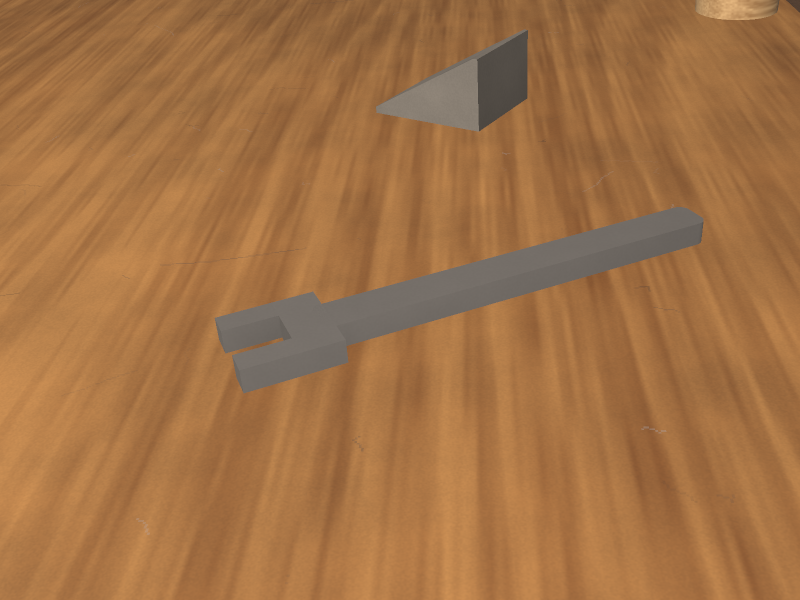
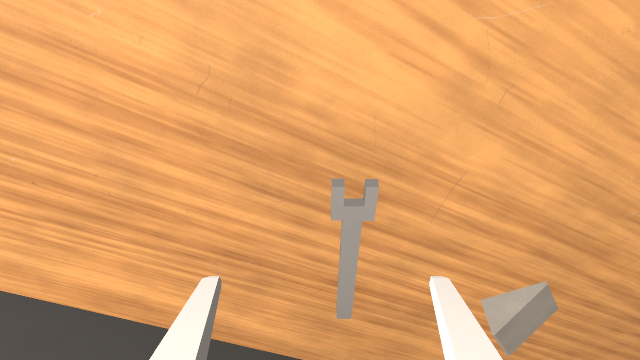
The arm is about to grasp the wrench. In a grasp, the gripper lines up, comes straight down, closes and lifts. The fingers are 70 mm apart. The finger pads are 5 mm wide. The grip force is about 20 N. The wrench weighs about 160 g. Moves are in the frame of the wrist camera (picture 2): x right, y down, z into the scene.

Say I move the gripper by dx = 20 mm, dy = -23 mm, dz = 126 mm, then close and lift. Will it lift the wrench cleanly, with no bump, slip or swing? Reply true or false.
true
